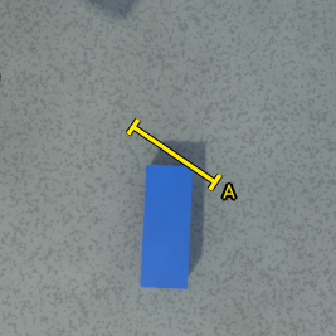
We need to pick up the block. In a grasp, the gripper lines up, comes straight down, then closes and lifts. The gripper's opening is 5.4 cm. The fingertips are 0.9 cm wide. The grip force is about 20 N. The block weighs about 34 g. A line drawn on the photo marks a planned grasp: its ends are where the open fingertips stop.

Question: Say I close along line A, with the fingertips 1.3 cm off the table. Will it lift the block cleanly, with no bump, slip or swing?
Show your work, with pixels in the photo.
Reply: Open fingertips: [133, 126] and [214, 182]
Way in: clear.
The fingers overlap it by 1.2 cm from their tips.
They meet a corner or a slope.
That's too steep for friction to hold.
Answer: No
